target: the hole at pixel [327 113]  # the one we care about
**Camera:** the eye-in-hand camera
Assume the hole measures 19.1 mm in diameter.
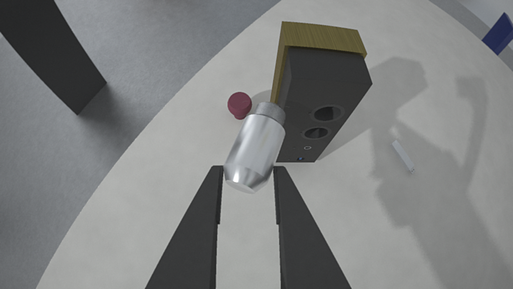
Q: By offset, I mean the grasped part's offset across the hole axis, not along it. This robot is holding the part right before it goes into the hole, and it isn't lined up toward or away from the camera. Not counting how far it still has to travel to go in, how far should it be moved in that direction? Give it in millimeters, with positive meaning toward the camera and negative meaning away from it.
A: -22.6 mm
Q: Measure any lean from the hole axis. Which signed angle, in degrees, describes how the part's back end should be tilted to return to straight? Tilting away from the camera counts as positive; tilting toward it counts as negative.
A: +8°
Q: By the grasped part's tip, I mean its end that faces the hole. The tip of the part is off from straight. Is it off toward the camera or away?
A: away
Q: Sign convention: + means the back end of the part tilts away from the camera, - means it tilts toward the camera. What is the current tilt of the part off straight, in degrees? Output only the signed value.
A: -8
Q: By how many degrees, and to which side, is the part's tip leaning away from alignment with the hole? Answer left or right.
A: 19 degrees, right
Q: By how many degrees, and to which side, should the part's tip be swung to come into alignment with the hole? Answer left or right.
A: 19 degrees, left
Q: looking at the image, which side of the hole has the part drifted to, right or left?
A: left
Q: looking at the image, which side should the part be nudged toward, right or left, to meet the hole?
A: right
